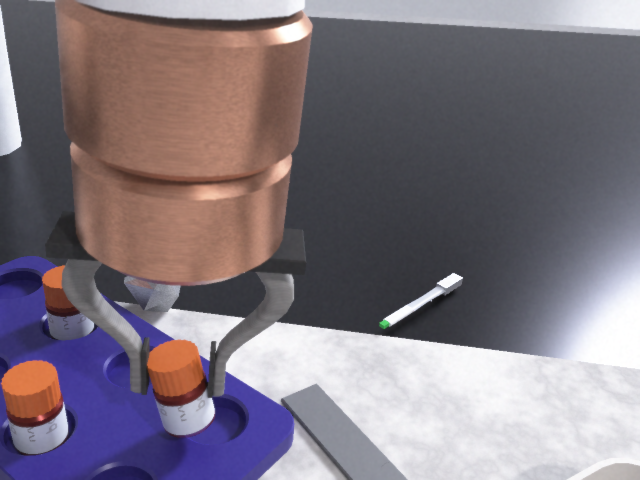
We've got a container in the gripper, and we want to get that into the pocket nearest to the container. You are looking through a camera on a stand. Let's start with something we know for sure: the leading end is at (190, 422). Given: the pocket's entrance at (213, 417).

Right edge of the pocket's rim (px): (246, 415)
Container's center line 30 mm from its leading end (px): (174, 365)
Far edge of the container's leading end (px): (190, 407)
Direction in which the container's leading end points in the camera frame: [0.11, 0.88, 0.47]
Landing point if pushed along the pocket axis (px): (190, 434)
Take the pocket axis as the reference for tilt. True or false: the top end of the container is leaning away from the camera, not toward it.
True
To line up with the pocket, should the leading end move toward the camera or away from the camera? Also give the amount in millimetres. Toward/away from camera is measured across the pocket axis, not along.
Away, 8 mm
